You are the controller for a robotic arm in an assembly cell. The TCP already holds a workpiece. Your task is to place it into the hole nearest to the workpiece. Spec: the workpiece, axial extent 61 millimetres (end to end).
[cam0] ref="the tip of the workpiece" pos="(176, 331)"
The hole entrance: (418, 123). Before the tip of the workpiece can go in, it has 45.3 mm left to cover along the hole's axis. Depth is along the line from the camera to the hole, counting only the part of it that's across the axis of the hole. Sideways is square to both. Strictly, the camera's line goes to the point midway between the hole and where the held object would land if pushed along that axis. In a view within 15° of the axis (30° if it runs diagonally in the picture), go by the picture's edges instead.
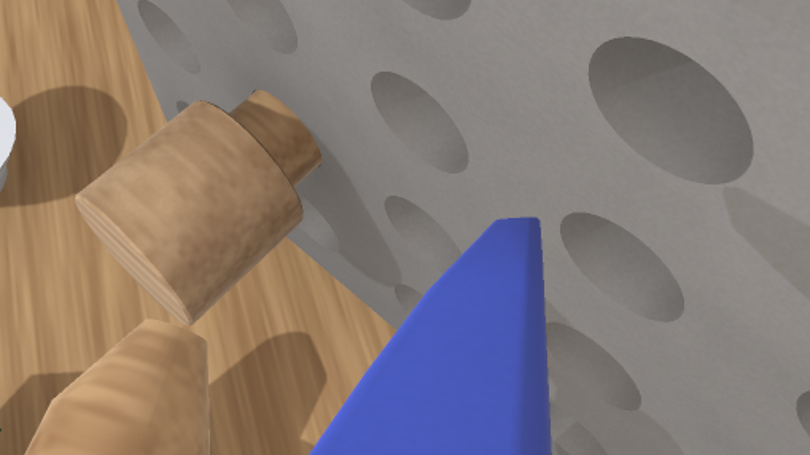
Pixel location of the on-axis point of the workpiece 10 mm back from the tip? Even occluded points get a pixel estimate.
(139, 413)
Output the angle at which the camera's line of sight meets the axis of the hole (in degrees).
66°
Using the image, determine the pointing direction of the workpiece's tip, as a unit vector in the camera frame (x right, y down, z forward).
[0.27, -0.80, 0.54]
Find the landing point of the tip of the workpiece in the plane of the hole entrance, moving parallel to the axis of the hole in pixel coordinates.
(416, 105)
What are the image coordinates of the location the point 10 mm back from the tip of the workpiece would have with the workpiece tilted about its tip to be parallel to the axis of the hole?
(109, 394)
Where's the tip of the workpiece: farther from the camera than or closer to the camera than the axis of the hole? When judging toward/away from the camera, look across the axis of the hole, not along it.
closer
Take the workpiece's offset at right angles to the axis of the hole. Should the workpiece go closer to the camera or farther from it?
Farther
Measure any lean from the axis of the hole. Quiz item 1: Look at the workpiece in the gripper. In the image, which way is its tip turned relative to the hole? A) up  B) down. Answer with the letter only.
A
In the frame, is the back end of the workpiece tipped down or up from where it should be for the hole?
down
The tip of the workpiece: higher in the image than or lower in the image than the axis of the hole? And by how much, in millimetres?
higher, 2.1 mm
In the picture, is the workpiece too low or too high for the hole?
It's too high in the picture.
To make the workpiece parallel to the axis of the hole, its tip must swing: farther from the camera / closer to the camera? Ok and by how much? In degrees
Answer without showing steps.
closer, 4°
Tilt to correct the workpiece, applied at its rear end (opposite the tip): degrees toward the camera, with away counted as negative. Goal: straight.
-4°
